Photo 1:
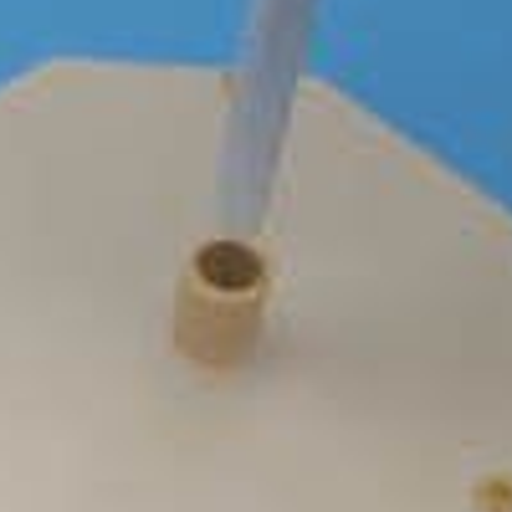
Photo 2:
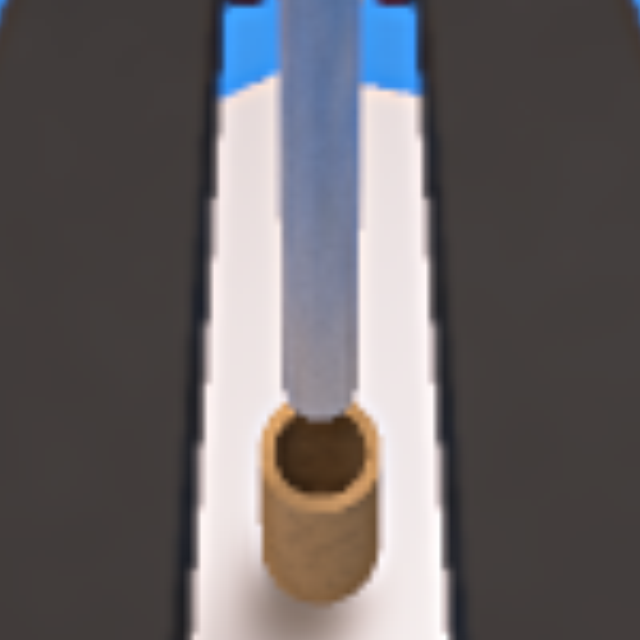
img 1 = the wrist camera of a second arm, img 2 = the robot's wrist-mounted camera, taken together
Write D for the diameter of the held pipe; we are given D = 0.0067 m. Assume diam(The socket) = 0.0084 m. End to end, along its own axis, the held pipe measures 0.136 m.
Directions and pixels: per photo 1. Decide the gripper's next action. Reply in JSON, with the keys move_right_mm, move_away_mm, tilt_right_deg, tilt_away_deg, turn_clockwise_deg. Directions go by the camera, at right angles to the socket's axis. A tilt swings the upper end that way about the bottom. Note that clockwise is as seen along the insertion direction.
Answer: {"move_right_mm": 0.5, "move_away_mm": 0.2, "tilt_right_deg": 0, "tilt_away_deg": 0, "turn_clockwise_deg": 0}
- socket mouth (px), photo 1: [228, 265]
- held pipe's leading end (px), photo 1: [235, 217]
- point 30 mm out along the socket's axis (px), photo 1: [269, 83]
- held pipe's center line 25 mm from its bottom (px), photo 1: [271, 55]
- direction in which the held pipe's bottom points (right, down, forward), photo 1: [-0.05, 0.61, 0.79]
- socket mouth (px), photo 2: [320, 450]
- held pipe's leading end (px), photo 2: [320, 383]
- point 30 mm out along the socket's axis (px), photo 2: [319, 231]
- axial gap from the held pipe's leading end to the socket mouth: 9.0 mm
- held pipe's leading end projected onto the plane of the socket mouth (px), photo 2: [320, 445]
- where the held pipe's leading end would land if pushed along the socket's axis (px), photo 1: [224, 266]
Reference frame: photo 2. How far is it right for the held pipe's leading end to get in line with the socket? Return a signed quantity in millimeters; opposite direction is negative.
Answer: 0.0
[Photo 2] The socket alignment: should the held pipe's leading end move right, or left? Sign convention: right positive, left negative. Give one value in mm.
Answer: 0.0
